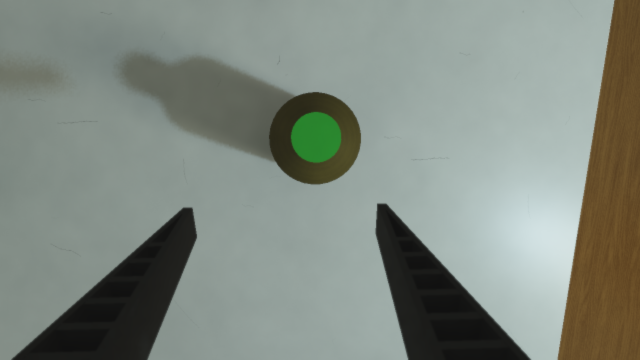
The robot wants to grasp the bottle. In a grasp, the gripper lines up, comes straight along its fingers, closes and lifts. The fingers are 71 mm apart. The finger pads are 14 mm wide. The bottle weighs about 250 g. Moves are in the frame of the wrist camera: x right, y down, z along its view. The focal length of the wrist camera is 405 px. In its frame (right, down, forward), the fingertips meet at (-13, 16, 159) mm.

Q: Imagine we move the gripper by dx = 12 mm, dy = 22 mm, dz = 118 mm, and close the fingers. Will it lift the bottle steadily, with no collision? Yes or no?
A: No
